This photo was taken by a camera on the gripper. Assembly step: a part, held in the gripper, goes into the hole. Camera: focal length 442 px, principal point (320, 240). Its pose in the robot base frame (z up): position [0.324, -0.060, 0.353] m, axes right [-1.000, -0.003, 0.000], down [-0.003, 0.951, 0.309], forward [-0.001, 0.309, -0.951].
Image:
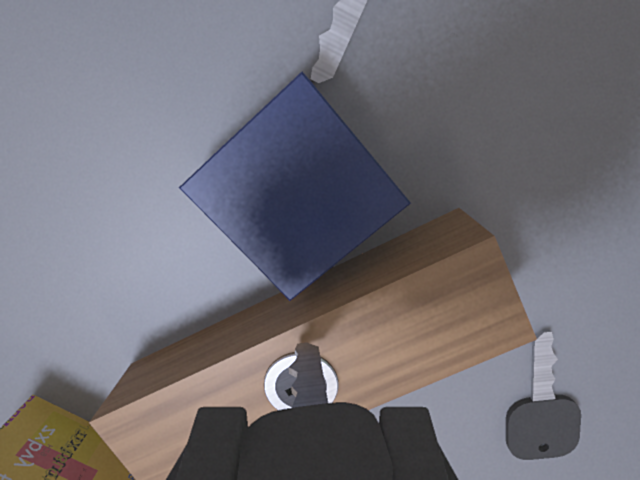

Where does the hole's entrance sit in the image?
(301, 387)
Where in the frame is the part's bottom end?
(302, 346)
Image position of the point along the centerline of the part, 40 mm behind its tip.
(313, 454)
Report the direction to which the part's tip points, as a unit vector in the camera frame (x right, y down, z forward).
[-0.09, -0.26, 0.96]
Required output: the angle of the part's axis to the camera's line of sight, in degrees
29°
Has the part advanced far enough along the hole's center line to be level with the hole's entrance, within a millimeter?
Yes
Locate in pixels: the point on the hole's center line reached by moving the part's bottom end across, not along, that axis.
(300, 387)
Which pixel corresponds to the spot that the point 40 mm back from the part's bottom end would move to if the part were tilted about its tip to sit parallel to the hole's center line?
(293, 464)
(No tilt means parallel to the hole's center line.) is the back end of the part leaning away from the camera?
no
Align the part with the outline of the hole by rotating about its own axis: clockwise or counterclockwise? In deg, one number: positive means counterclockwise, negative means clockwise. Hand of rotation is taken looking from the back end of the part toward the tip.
+22
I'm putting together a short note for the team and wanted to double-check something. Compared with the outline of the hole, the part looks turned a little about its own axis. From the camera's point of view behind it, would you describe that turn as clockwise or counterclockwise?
Clockwise
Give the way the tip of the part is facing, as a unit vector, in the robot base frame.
[0.09, 0.05, -0.99]
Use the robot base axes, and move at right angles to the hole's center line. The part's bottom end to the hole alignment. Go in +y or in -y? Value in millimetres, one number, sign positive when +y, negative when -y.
+13.2
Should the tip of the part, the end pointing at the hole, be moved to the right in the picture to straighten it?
Yes
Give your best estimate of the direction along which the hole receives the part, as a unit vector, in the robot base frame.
[0.00, 0.00, -1.00]
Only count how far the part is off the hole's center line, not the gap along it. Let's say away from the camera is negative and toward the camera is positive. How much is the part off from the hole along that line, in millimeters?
+13.2 mm
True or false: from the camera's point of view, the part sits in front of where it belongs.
True
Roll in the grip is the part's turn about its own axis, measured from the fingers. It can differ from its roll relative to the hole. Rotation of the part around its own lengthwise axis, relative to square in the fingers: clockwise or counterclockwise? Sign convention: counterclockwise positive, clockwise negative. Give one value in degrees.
+5
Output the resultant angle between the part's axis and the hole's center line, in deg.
6°
